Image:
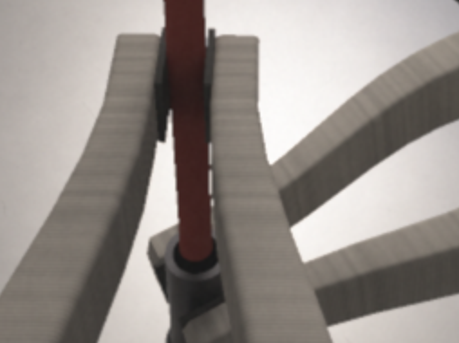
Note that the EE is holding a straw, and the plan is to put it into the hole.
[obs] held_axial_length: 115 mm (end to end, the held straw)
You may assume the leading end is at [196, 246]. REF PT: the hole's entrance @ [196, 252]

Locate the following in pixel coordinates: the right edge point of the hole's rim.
[221, 251]
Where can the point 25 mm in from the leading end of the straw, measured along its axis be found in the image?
[192, 166]
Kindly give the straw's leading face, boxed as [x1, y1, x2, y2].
[179, 233, 212, 260]
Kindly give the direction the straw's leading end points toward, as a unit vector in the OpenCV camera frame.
[-0.02, 0.80, 0.59]
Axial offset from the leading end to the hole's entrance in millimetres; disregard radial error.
4.0 mm
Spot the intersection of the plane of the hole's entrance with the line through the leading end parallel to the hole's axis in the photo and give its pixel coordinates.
[196, 258]
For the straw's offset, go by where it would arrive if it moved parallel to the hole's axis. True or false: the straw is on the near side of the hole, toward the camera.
True
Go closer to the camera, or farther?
Farther.
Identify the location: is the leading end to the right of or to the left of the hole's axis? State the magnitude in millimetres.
0.1 mm left
